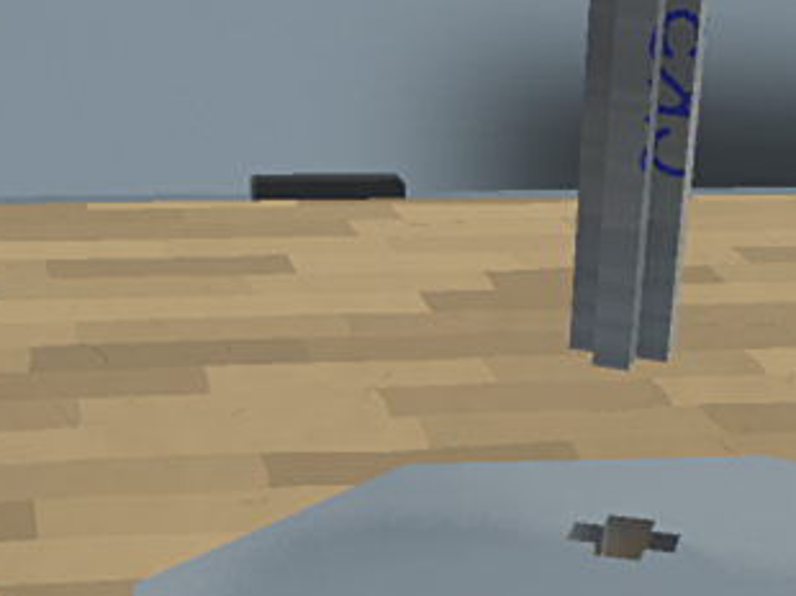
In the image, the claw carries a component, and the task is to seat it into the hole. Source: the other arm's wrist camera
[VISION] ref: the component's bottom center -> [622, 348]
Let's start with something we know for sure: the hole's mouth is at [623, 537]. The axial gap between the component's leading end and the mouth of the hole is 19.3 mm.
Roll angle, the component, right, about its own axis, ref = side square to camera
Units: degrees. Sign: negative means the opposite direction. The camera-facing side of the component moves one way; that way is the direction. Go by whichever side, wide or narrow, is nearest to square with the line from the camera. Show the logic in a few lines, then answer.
Across its bottom, its midline runs from [573, 341] to [671, 355]
Square to the camera, that would run from [572, 345] to [672, 351]
So it's rolled about 11° left
Answer: -11
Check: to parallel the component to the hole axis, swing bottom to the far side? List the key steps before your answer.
If it were straight, the component would be seen about 73° from end-on
It's seen about 66° from end-on
Its top leans 73 - 66 = 7° to the near side, so its bottom points to the far side
Answer: no
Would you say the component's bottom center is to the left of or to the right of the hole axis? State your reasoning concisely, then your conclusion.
Bottom at [622, 348], hole at [623, 537]
Gap along the axis ≈ 19.3 mm
Pushed straight in, it lands at [606, 531]
Its miss has a component of 17.9 px left
Scale that way ≈ 9.62 px/mm
Offset = 17.9 / 9.62 = 1.9 mm
Answer: left
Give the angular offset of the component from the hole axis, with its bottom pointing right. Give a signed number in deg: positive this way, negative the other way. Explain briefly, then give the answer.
Bottom at [622, 348]
20 mm back along its center line: [638, 141]
If it were straight, that would be at [640, 134]
The difference has a component of 1.6 px left
At about 10.89 px/mm, that's 1.6 / 10.89 = 0.1 mm
Its top leans asin(0.1 / 20) = 0° that way
Answer: 0
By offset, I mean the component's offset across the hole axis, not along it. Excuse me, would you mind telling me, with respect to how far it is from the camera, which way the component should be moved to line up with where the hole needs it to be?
Nearer the camera
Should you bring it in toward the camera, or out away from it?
In toward the camera
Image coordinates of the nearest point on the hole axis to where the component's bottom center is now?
[640, 353]
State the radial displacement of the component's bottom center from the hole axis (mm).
2.2 mm
